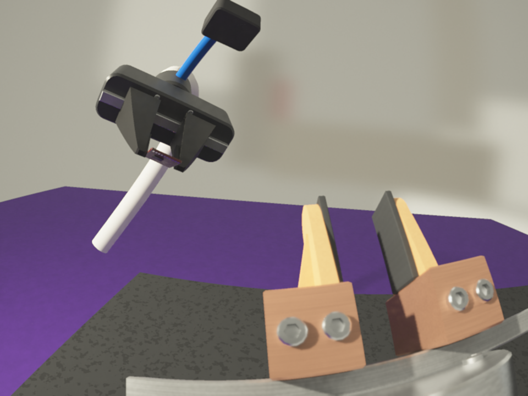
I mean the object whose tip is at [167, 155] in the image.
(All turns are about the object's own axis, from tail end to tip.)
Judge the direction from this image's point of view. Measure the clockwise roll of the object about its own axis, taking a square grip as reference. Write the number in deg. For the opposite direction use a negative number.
3
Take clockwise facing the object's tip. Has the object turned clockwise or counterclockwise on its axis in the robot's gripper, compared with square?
Clockwise
